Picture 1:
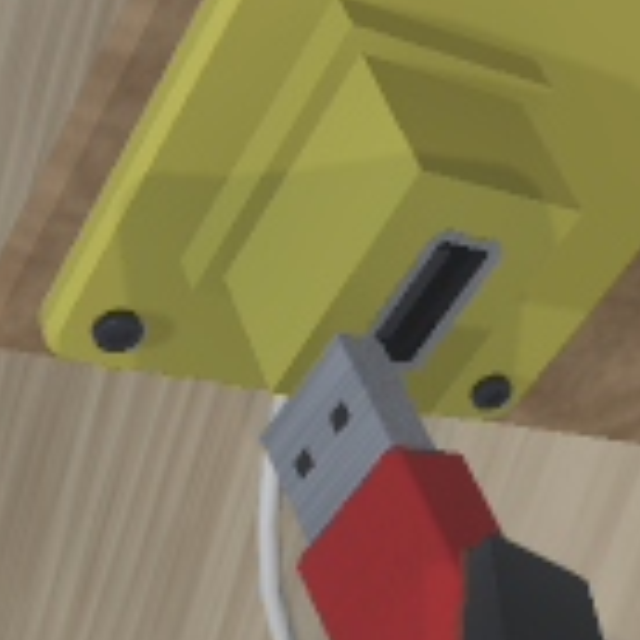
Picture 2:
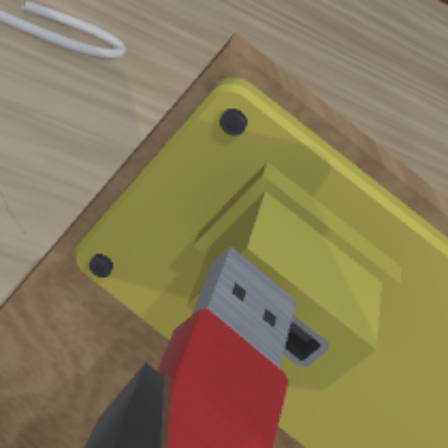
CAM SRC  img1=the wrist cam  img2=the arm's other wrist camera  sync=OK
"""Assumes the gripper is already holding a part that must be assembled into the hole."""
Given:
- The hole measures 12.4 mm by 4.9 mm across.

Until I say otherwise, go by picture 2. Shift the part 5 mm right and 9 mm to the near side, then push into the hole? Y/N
No. That move goes the wrong way. Swing the part's rear end 3° to the near side, pivoting on its tip. Turn it 2° counterclockwise, as seen from its rear end. Shift the part 5 mm right and 9 mm to the far side. Then guide it straight in.
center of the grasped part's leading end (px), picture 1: (318, 388)
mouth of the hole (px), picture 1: (424, 304)
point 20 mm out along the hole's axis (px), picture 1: (520, 501)
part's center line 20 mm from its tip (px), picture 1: (417, 592)
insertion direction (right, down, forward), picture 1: [-0.35, -0.79, 0.49]
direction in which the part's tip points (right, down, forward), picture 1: [-0.40, -0.80, 0.46]
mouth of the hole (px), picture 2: (278, 327)
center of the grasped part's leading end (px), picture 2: (254, 280)
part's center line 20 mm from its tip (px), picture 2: (212, 409)
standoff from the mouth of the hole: 2 mm
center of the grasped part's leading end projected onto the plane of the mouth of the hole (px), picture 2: (258, 269)
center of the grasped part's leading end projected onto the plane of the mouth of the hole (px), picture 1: (309, 367)
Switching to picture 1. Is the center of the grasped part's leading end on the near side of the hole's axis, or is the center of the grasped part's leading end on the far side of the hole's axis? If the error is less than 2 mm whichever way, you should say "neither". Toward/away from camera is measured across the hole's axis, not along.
neither
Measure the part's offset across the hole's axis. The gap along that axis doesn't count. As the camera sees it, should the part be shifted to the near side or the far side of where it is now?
the near side
